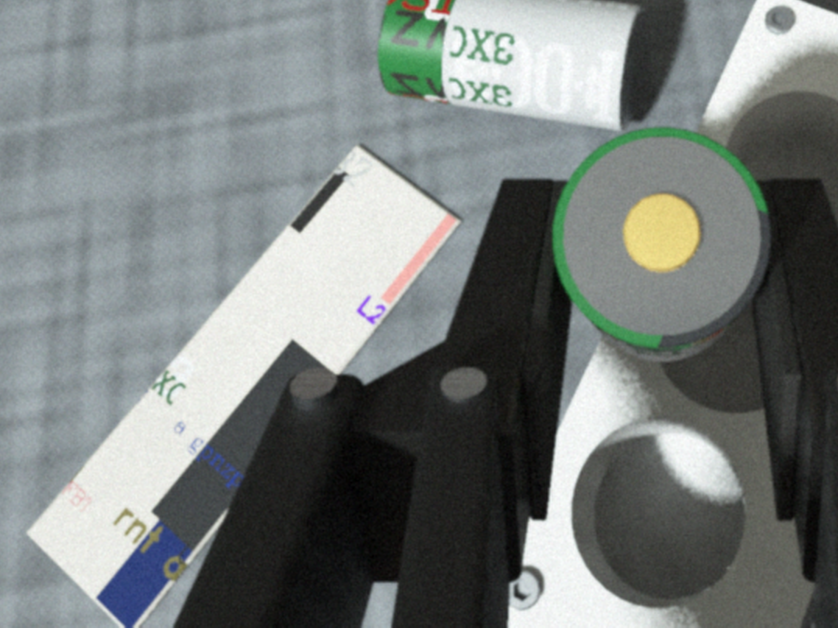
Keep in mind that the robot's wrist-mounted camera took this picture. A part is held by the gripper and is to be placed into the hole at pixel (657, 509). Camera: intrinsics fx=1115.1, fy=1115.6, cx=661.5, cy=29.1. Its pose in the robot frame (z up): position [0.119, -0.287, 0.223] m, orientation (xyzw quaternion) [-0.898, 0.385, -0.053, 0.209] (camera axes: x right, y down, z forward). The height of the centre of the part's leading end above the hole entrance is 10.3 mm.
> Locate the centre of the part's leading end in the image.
(661, 277)

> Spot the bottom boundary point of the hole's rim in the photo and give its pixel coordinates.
(657, 608)

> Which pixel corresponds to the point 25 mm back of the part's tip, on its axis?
(661, 258)

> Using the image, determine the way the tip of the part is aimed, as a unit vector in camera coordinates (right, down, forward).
[0.00, 0.32, 0.95]

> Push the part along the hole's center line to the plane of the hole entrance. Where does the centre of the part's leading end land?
(666, 290)

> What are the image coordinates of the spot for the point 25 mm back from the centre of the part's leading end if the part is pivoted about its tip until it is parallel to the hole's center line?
(650, 239)

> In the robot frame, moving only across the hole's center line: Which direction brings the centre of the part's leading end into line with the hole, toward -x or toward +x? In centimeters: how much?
-x, 2.53 cm

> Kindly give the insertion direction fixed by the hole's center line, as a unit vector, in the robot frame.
[0.00, 0.00, -1.00]

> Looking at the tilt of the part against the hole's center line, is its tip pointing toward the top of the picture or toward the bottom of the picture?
up

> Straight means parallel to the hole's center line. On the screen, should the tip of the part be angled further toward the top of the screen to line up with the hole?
No

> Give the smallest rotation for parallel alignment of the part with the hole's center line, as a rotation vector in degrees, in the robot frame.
[-7, 2, 0]

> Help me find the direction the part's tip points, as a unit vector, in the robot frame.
[0.03, 0.12, -0.99]

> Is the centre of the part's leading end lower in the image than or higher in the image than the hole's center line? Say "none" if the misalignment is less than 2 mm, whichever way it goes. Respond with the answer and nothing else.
higher

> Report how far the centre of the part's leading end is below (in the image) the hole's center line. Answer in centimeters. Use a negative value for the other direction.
-3.41
